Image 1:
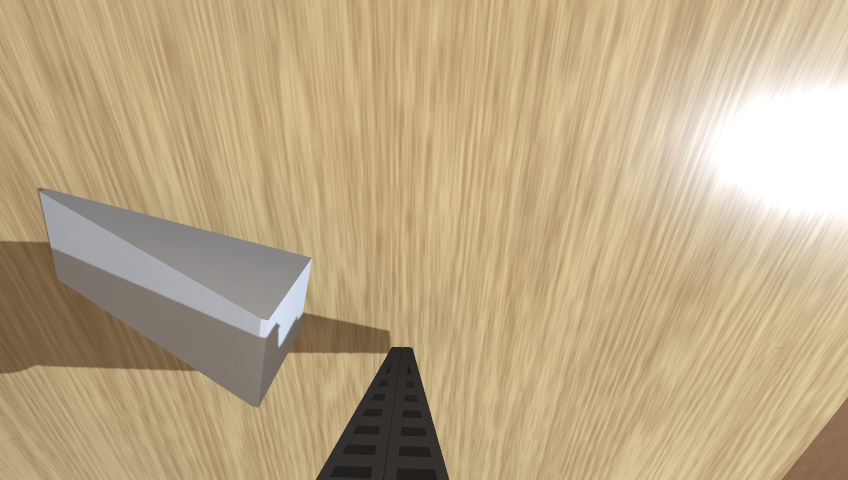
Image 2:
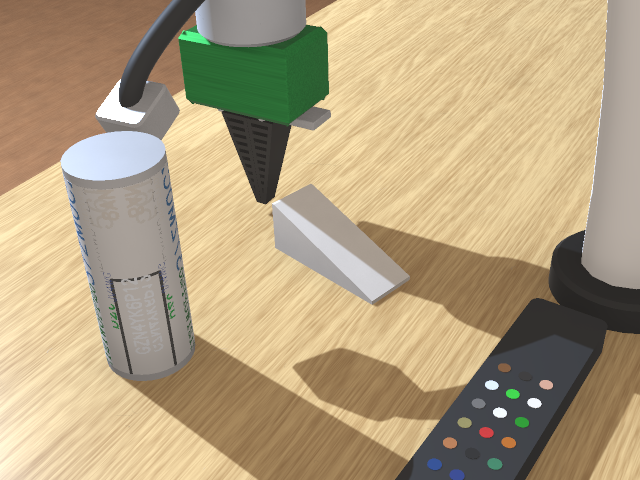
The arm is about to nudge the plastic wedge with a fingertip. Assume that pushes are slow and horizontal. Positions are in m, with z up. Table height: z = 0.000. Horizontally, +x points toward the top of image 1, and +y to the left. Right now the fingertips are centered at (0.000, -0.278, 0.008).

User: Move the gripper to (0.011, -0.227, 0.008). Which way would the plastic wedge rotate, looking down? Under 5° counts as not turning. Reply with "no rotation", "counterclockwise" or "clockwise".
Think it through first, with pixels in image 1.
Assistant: The push goes from (402, 358) to (273, 334).
In image 1, it goes mostly left.
The center of mass is at (200, 293). Projected to the push's height, it's at (207, 287).
The push's line passes below the center of mass.
Pushing left, below the center of mass, turns it clockwise.
Answer: clockwise
